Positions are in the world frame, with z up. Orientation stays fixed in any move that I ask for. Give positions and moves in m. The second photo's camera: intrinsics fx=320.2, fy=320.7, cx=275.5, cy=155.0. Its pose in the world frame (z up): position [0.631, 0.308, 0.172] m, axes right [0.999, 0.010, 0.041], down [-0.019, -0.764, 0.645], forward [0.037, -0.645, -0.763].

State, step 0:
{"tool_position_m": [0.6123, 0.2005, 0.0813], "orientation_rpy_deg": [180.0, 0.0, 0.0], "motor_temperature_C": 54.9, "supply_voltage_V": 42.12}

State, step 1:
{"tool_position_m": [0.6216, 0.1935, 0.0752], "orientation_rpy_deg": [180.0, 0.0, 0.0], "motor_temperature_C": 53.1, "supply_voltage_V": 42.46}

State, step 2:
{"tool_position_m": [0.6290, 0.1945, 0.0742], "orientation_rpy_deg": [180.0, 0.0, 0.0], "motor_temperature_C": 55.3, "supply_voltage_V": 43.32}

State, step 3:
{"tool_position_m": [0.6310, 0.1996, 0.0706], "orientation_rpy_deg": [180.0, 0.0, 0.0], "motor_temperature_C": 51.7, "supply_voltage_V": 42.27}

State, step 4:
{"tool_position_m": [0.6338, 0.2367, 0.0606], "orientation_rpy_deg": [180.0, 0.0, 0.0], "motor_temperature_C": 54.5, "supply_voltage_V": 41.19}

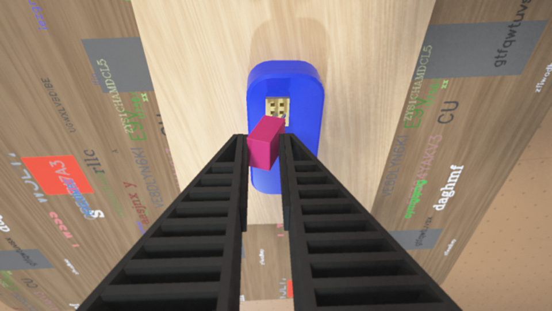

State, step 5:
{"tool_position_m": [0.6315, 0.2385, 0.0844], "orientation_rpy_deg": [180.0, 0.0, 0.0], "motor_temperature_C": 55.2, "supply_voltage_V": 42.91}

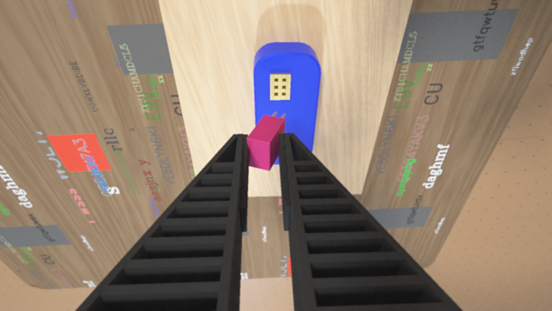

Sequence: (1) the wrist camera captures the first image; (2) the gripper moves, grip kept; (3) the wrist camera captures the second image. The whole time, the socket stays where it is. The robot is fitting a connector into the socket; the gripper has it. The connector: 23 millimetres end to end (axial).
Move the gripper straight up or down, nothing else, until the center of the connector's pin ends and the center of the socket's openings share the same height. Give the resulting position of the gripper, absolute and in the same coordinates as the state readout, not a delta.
[0.6315, 0.2385, 0.0572]

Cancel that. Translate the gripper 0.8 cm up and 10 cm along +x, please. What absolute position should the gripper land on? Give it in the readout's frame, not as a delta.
[0.7315, 0.2385, 0.0924]
